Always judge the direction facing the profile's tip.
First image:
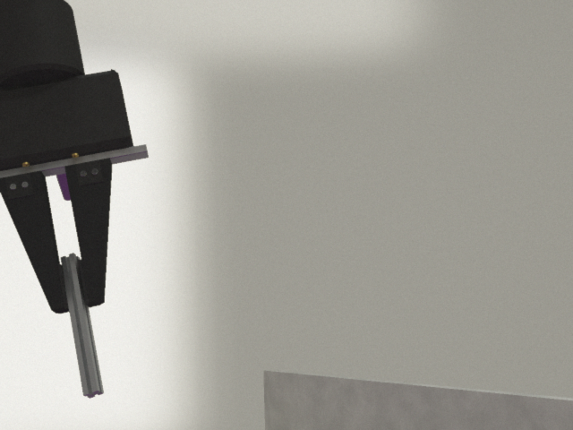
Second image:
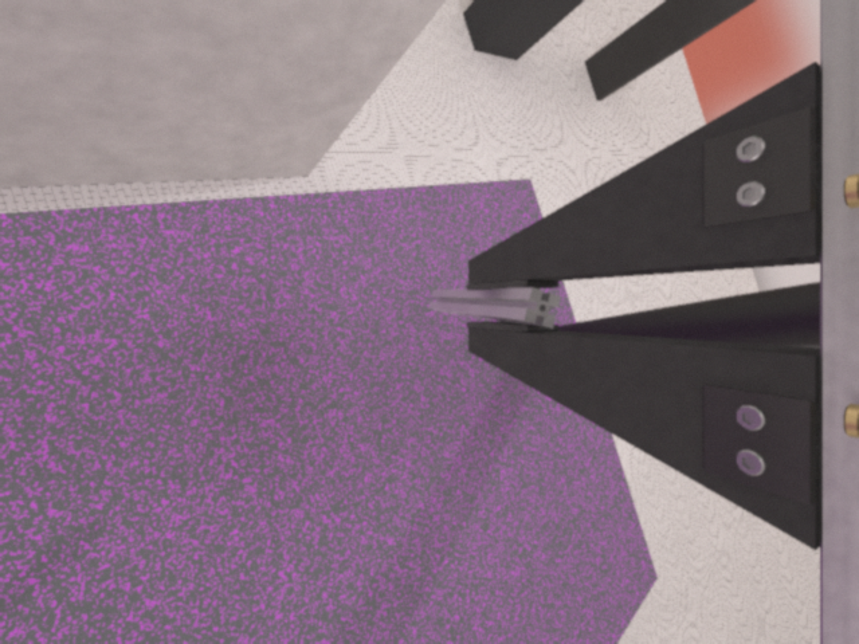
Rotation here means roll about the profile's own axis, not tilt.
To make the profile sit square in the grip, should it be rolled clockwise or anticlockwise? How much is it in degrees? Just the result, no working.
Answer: Clockwise, 15°
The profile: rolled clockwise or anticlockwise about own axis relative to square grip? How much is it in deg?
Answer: Anticlockwise, 15°
